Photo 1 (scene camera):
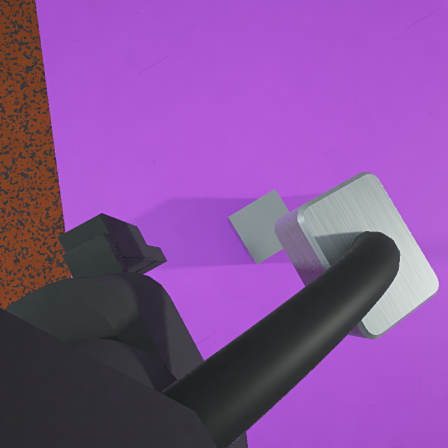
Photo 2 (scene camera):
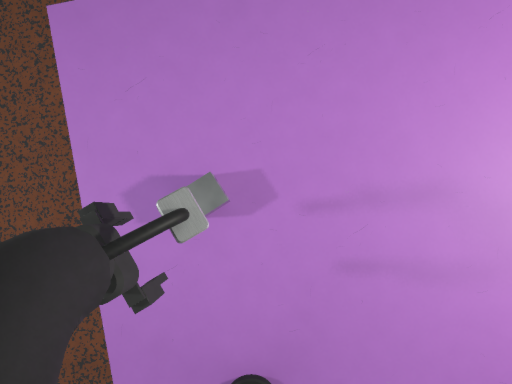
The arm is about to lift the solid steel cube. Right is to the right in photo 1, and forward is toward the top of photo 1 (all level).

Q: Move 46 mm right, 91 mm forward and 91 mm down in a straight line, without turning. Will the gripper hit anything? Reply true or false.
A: false
